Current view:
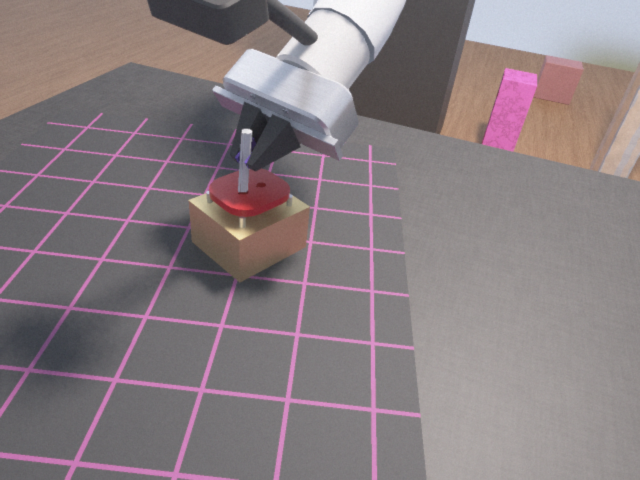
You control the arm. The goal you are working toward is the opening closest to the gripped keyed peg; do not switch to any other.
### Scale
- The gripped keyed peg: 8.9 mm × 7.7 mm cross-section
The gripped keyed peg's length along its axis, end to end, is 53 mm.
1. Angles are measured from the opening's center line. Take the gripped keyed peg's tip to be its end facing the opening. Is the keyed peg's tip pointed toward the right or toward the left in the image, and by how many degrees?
Toward the left, 3°
